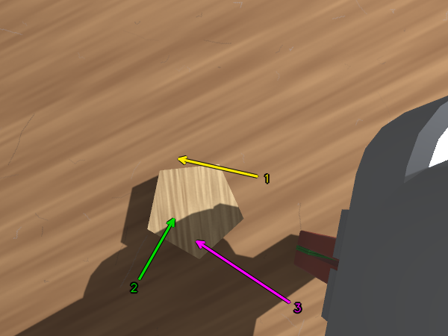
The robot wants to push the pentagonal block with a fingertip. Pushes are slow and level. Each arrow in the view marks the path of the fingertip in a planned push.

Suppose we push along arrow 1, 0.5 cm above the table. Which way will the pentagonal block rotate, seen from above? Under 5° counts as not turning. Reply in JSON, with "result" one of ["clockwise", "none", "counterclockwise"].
{"result": "counterclockwise"}
